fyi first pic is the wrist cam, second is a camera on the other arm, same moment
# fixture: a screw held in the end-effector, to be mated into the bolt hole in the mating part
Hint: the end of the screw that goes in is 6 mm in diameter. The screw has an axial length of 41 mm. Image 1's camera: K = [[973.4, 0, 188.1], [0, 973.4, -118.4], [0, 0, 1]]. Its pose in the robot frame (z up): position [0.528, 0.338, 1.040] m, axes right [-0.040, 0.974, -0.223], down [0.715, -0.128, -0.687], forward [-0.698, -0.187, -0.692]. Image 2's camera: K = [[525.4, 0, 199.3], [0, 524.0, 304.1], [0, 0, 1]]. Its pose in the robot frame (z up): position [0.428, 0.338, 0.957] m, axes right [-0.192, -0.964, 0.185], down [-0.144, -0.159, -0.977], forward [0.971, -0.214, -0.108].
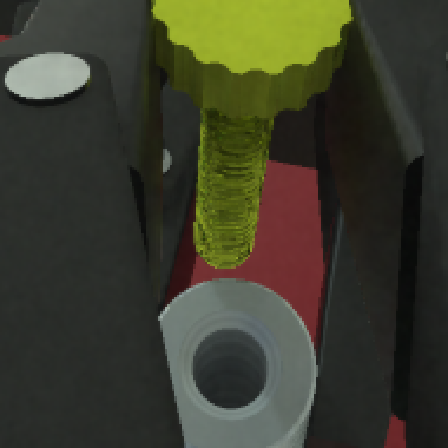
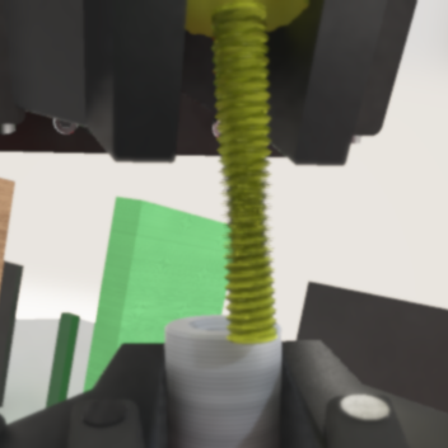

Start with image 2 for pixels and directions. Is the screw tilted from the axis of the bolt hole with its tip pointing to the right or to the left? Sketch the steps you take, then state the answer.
Tip at (252, 338)
30 mm back along its center line: (240, 64)
If it were straight, that would be at (252, 64)
The difference has a component of 12.2 px to the left
At about 9.42 px/mm, that's 12.2 / 9.42 = 1.3 mm
Its rear end leans asin(1.3 / 30) = 2° that way, so its tip points to the right
Answer: right

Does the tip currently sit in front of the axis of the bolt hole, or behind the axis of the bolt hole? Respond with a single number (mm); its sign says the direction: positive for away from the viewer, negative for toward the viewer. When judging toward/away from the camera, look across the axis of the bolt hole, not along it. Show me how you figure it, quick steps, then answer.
Image 2: tip at (252, 338), bolt hole at (222, 323)
Image 1: tip at (223, 240), bolt hole at (230, 362)
Let g be the gap along the axis, d the offset away from image 2's camera, and s the offset to the right in image 2
s ≈ 3.7 mm
In image 2 it looks -1.7 mm out along the axis: 0.98 g + 0.19 d = -1.7
In image 1 it looks 10.8 mm out along the axis: 0.31 g - 0.92 d + 0.23 s = 10.8
Solving: g = 0.3 mm, d = -10.7 mm
Answer: -10.7

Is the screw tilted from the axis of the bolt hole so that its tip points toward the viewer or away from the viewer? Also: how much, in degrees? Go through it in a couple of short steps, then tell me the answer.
If it were straight, the screw would be seen about 78° from end-on
It's seen about 77° from end-on
Its rear end leans 78 - 77 = 1° toward the viewer, so its tip points away from the viewer
Answer: away, 1°

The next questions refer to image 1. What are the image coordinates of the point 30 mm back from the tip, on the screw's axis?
(242, 72)

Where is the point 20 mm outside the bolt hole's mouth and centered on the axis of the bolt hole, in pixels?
(232, 272)

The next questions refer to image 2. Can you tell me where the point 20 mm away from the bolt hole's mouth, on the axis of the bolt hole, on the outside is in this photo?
(221, 173)

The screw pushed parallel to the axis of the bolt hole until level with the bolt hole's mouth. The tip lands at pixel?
(252, 341)

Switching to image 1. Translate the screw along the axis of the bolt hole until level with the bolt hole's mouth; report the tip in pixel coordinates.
(223, 242)

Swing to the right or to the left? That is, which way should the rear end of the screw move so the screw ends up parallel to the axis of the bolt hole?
left

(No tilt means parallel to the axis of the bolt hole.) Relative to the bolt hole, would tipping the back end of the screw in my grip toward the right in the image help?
No
